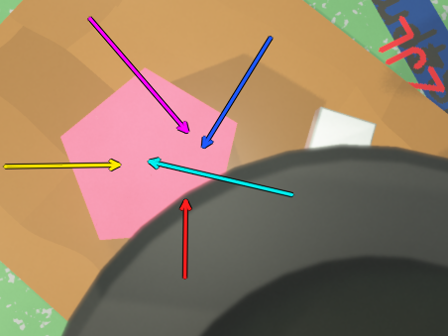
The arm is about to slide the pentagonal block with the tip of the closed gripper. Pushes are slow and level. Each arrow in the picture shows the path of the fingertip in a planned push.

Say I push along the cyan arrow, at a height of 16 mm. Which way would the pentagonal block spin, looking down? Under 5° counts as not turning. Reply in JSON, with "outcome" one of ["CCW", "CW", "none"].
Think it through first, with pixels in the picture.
The push goes from (292, 194) to (150, 161).
In the picture, it goes mostly left.
The center of mass is at (155, 161).
The push's line passes through the center of mass.
Pushing left, through the center of mass, slides it with almost no turn.
Answer: {"outcome": "none"}
